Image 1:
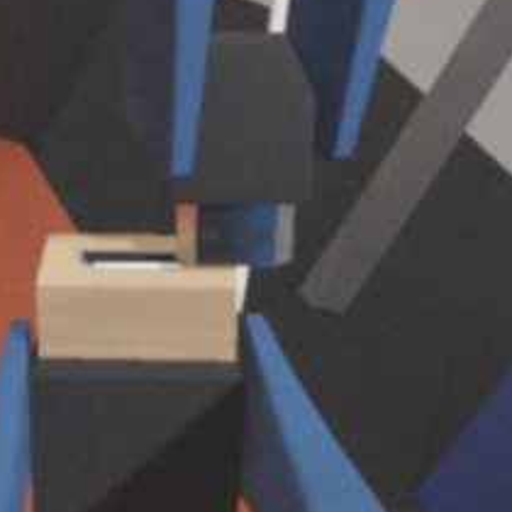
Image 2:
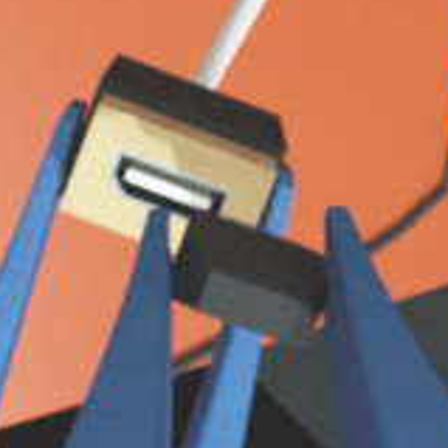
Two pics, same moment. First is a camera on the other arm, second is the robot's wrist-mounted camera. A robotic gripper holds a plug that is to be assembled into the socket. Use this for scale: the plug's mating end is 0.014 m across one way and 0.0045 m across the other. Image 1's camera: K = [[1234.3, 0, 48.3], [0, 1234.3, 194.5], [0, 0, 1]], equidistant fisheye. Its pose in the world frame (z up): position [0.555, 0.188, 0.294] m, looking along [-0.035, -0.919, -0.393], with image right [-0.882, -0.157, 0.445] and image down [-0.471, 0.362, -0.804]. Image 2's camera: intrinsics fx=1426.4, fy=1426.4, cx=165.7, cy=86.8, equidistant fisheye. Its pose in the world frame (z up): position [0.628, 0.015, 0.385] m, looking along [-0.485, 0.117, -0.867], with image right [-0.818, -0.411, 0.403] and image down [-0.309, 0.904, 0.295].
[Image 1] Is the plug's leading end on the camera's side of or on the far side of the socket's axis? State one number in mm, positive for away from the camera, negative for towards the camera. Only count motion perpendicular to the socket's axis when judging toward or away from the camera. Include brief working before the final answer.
Tip at (233, 259), socket at (139, 259)
Gap along the axis ≈ 1.2 mm
Pushed straight in, it lands at (233, 268)
Its miss has a component of 7.0 px towards the camera
Scale that way ≈ 3.5 px/mm
Offset = 7.0 / 3.5 = 2.0 mm
Final answer: -2.0
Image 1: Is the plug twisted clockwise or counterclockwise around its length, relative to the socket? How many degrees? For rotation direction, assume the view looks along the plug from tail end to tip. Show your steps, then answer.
Across its tip, its midline runs from (177, 259) to (290, 259)
Matched to the socket, that would run from (177, 259) to (290, 260)
So it's rolled about 1° counterclockwise
Final answer: counterclockwise, 1°
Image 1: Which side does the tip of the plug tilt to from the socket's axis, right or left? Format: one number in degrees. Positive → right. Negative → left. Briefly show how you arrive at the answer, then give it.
Tip at (233, 259)
20 mm back along its center line: (238, 105)
If it were straight, that would be at (238, 104)
The difference has a component of 0.1 px left
At about 8.56 px/mm, that's 0.1 / 8.56 = 0.0 mm
Its tail end leans asin(0.0 / 20) = 0° that way
Final answer: 0
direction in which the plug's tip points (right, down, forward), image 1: [0.03, 0.92, 0.40]
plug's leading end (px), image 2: (247, 241)
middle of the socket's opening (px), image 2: (167, 191)
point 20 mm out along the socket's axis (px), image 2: (160, 227)
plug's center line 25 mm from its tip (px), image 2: (249, 298)
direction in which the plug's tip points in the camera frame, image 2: [0.05, -0.15, 0.99]
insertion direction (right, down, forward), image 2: [0.04, -0.13, 0.99]
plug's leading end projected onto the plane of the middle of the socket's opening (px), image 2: (247, 238)
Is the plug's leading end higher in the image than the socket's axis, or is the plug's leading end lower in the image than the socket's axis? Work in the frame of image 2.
lower
